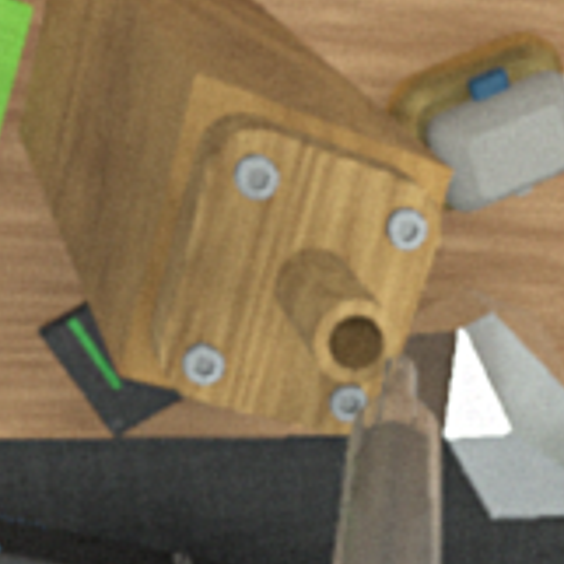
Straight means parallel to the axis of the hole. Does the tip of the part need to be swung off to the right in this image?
No.
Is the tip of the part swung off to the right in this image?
Yes.
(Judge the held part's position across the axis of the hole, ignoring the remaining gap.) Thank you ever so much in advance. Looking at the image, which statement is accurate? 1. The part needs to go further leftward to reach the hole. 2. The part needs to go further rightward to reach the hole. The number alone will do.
1
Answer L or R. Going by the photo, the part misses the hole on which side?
R
